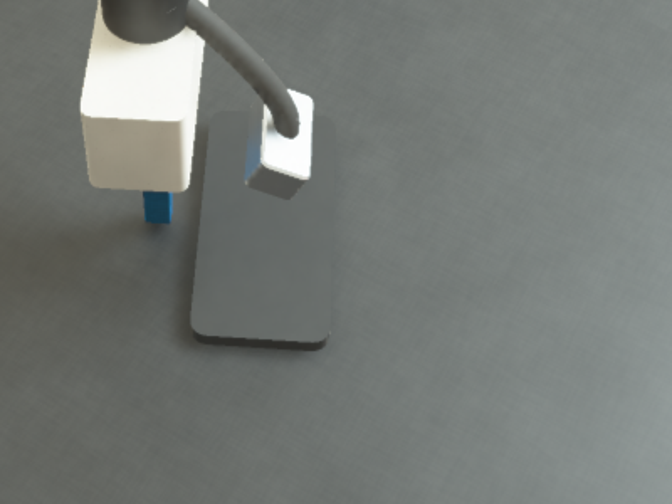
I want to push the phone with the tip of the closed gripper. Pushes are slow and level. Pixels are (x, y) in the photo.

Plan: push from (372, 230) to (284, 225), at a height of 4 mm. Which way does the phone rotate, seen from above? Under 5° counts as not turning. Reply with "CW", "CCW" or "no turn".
no turn

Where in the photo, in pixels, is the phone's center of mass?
(266, 223)

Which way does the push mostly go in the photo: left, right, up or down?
left
